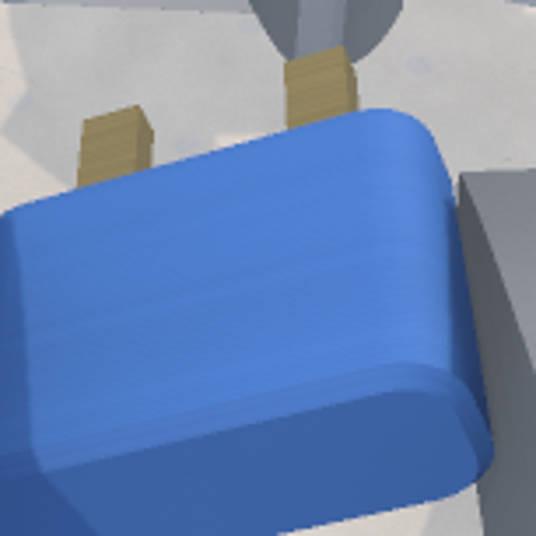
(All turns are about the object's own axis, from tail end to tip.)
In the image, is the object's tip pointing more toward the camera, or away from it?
Away
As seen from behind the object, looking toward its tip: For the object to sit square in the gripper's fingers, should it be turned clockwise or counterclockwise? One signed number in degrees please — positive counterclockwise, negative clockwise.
-19
